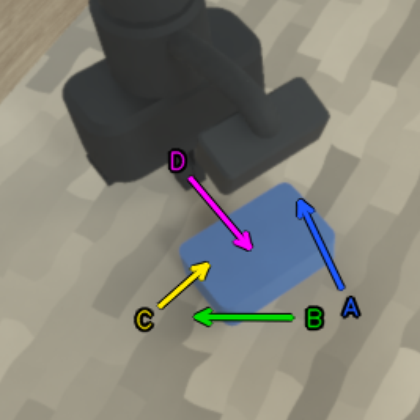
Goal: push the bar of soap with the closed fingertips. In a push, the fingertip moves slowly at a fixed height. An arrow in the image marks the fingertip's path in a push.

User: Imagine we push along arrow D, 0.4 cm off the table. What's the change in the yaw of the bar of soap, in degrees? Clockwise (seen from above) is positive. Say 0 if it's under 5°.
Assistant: 0
